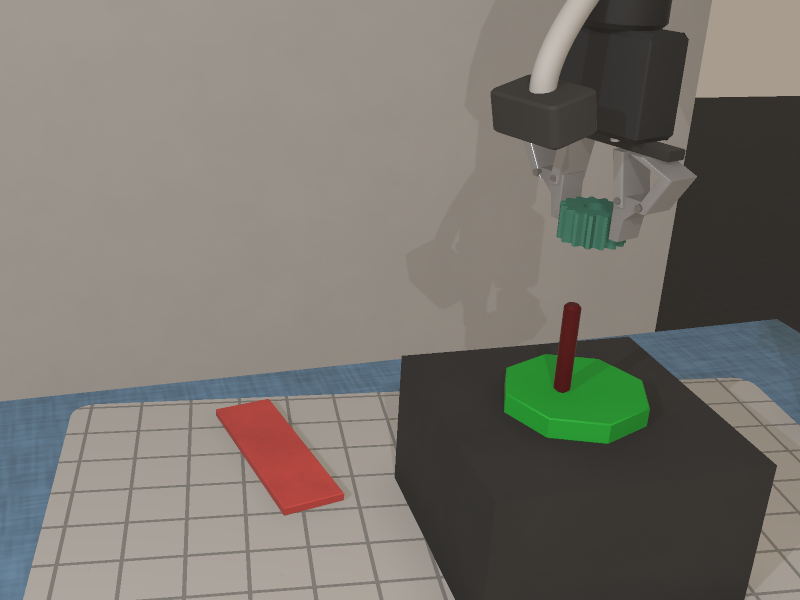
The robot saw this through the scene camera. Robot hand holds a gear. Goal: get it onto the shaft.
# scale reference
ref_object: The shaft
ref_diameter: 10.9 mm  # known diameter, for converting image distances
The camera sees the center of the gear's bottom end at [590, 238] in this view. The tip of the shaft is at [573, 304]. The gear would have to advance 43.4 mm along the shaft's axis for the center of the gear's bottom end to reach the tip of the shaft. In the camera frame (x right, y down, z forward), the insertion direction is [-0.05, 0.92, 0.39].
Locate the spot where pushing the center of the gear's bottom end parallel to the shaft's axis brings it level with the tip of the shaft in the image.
[581, 305]
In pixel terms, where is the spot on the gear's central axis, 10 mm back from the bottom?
[592, 222]
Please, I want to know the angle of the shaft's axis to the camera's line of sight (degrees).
67.5
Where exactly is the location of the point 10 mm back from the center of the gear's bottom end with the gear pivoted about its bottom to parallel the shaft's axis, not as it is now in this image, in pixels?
[592, 222]
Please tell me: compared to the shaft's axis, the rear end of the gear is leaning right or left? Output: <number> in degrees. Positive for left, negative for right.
0.0
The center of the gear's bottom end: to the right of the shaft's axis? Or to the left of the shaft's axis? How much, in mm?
5.1 mm right
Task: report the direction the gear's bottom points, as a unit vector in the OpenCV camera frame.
[-0.05, 0.92, 0.39]
